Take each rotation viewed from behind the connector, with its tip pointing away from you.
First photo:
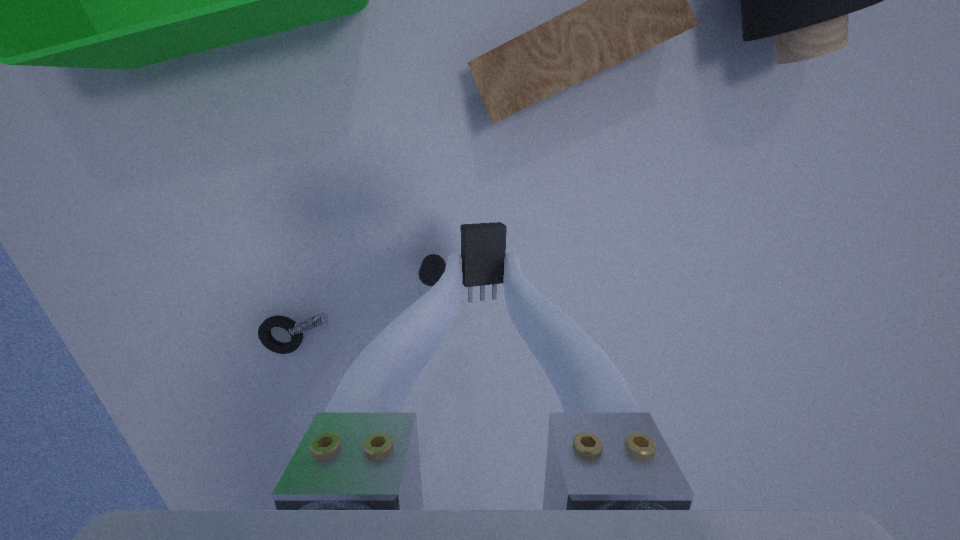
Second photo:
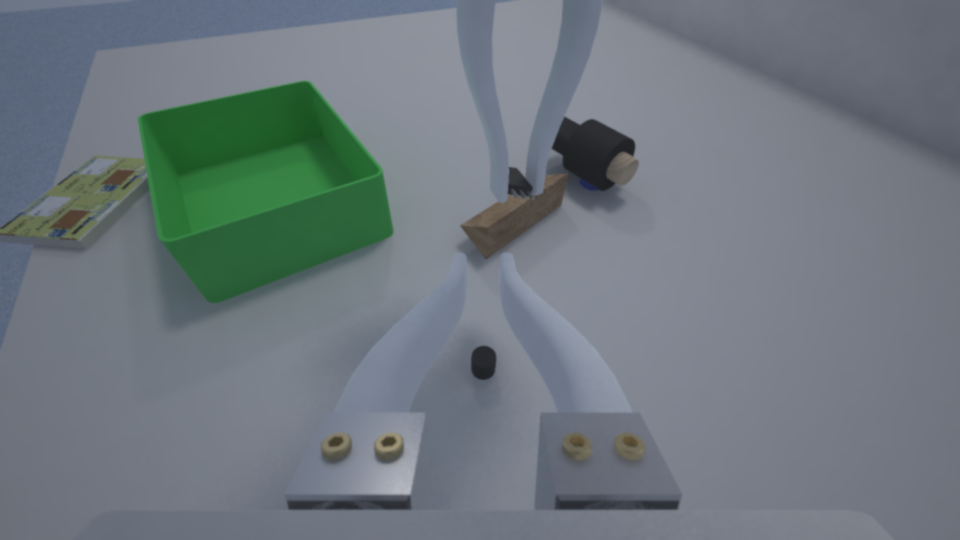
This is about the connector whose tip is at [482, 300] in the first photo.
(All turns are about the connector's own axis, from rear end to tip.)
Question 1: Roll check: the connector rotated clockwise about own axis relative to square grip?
No
